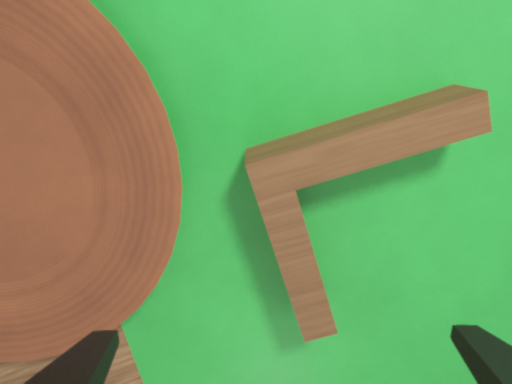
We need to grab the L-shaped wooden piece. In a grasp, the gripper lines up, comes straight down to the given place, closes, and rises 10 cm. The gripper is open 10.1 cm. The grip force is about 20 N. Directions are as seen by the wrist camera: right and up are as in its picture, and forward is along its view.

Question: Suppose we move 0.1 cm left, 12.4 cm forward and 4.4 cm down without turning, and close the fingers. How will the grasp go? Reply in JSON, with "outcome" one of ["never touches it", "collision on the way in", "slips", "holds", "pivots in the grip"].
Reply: {"outcome": "never touches it"}
